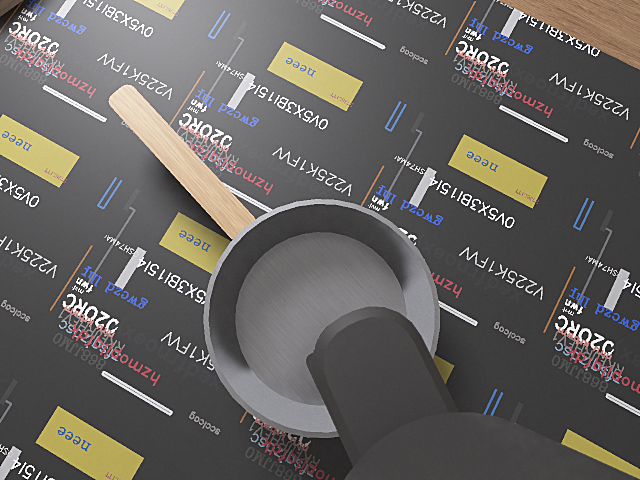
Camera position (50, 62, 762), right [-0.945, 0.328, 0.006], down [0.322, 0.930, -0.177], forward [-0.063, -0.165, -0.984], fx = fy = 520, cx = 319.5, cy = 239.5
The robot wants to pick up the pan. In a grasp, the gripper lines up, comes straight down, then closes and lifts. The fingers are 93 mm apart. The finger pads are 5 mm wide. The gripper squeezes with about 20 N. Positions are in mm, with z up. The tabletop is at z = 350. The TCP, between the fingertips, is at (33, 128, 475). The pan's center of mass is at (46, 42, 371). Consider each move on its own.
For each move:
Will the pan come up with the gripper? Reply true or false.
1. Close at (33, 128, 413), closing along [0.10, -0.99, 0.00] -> false
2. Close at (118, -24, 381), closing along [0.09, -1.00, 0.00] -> false
